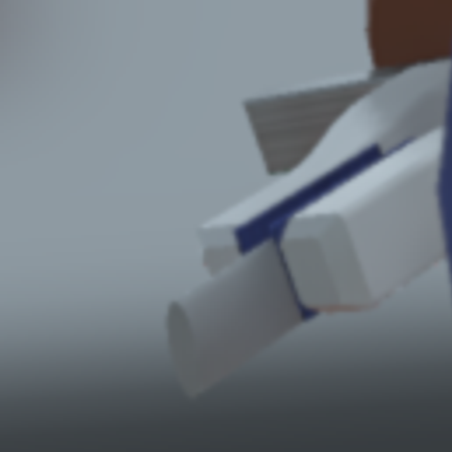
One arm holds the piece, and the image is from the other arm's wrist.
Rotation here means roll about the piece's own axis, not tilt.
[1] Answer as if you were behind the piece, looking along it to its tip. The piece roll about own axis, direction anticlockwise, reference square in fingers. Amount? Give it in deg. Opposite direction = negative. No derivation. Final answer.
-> 15.3
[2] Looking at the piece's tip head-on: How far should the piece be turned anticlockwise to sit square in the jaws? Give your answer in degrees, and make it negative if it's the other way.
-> 15.3
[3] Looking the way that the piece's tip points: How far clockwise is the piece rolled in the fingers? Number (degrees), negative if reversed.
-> -15.3
